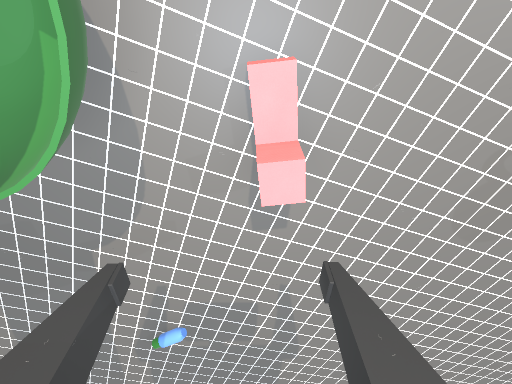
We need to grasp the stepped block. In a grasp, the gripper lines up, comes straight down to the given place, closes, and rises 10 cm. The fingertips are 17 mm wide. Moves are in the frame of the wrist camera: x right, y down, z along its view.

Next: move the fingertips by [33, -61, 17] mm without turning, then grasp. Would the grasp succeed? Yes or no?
Yes

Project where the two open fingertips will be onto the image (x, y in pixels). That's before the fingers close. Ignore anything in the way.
[194, 165] and [367, 165]

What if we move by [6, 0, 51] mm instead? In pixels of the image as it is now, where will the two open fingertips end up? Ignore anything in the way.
[167, 252] and [312, 251]

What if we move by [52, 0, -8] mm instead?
[219, 277] and [422, 275]
